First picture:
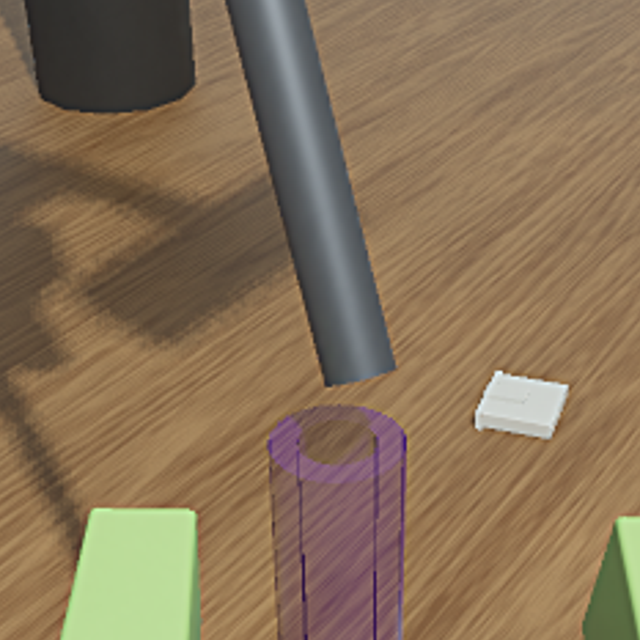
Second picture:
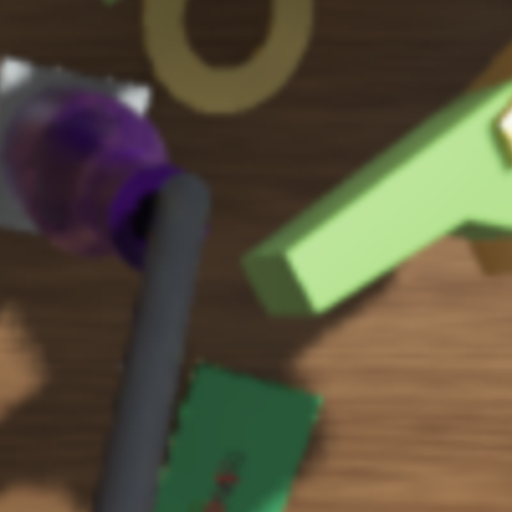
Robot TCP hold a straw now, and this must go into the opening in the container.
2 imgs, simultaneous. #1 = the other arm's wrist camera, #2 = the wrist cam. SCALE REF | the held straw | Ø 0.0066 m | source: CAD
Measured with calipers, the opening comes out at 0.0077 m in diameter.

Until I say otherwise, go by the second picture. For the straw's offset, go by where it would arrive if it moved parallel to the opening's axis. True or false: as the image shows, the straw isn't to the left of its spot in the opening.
True
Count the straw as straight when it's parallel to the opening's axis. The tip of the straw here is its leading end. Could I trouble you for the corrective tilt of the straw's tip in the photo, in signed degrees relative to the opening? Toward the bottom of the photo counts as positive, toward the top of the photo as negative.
+25°
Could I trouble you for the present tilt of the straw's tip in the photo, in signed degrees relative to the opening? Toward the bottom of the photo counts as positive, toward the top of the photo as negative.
-25°
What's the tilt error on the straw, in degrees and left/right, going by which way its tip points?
14° right
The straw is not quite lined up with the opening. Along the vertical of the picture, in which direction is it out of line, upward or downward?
Upward
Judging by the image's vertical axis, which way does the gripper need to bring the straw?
Down
